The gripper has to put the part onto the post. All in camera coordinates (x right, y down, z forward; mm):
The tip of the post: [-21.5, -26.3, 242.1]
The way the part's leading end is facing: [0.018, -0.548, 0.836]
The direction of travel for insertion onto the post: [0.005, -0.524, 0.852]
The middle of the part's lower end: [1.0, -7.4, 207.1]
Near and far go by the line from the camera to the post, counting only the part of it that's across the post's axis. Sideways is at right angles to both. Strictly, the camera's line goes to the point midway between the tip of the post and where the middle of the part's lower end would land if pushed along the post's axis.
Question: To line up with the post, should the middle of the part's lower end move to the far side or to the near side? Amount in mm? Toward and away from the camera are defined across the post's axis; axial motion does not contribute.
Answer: 4.7 mm to the far side
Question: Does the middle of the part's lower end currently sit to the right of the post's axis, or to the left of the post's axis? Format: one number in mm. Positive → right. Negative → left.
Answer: 22.4
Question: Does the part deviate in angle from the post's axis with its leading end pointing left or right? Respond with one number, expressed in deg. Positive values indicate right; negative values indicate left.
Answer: 1
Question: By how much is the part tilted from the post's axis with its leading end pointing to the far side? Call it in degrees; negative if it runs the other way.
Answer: -2
